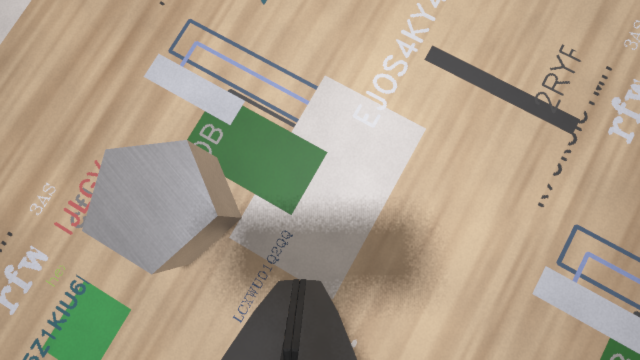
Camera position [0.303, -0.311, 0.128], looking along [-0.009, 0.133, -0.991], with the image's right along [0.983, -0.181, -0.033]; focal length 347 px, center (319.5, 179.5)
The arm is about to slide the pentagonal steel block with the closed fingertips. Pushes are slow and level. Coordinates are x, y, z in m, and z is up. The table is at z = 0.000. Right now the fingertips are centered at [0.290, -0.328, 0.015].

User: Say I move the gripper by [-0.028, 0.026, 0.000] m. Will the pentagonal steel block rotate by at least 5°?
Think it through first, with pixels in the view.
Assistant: The push goes from [300, 288] to [201, 223].
In the view, it goes mostly left.
The center of mass is at [170, 203].
The push's line passes through the center of mass.
Pushing left, through the center of mass, slides it with almost no turn.
Answer: No.

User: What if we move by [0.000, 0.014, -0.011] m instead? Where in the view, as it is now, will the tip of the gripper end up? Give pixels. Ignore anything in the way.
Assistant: [296, 241]
